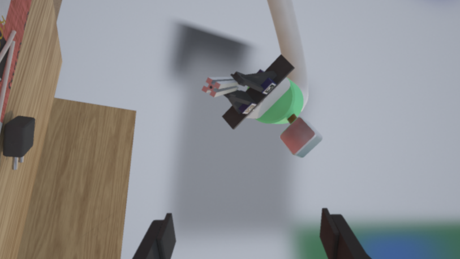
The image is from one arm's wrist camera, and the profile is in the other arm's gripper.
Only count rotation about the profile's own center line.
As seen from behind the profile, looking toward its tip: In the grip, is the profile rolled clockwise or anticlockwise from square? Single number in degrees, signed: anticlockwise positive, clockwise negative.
-15.1
